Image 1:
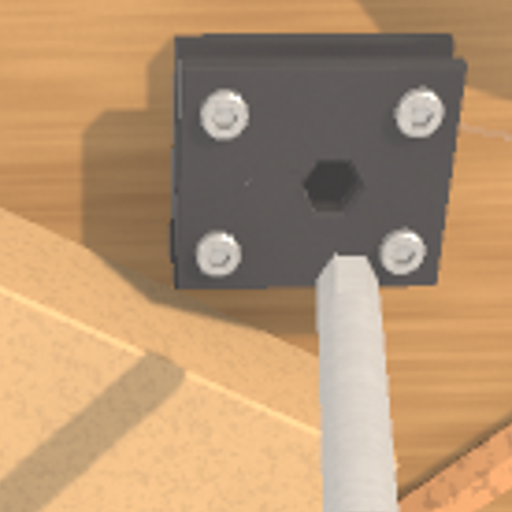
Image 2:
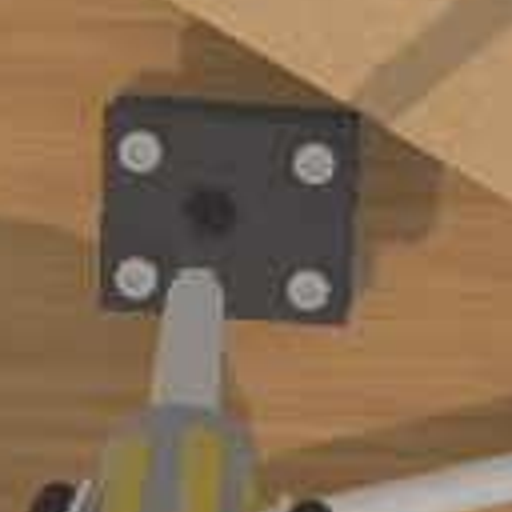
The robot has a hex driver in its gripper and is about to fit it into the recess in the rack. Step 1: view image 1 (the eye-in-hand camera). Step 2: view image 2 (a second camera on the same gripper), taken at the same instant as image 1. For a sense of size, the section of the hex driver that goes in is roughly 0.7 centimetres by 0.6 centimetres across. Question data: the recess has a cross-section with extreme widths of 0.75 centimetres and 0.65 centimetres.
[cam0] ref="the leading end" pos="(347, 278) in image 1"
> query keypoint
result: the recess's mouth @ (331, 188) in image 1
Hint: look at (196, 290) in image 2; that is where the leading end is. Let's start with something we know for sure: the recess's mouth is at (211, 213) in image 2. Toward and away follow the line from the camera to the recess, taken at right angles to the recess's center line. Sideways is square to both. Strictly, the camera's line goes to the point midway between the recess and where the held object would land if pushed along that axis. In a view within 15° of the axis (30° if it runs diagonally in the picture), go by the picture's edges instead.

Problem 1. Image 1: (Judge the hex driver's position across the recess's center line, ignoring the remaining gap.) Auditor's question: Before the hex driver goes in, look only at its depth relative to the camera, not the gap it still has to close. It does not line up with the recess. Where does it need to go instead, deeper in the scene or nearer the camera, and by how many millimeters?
Deeper in the scene, 2.9 mm

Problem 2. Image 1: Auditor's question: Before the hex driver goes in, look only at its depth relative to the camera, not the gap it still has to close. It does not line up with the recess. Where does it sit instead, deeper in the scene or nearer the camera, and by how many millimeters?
Nearer the camera, 2.9 mm

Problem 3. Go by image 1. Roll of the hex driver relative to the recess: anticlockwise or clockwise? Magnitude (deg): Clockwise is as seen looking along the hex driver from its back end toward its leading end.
0 deg

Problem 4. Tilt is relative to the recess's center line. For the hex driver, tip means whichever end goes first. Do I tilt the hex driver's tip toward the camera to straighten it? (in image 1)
Yes.

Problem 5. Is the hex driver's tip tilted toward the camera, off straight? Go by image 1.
No.
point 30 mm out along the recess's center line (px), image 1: (366, 298)
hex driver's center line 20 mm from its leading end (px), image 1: (352, 365)
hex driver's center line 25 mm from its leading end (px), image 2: (189, 357)
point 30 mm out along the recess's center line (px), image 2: (176, 273)
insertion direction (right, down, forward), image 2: [0.01, -0.24, 0.97]
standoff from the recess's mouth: 29.5 mm
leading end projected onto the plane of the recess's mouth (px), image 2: (227, 229)
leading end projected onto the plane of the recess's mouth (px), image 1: (314, 172)
